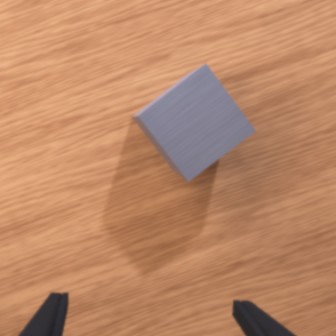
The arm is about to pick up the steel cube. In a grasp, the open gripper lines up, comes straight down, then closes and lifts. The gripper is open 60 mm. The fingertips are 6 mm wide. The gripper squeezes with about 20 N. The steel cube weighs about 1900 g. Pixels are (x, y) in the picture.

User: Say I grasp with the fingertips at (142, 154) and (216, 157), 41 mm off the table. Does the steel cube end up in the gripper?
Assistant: No
